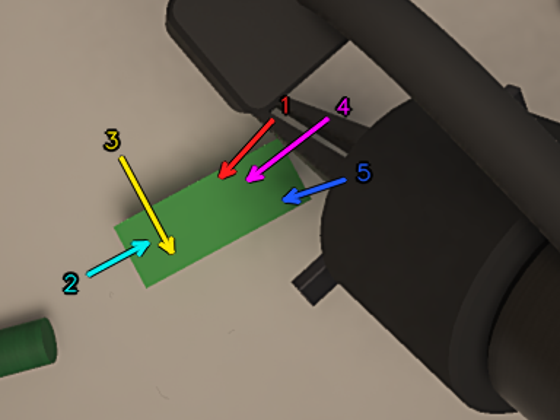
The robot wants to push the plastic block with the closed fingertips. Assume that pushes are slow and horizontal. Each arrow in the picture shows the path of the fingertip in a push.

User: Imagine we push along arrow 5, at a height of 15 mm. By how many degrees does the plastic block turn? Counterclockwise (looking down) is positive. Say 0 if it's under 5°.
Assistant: 0
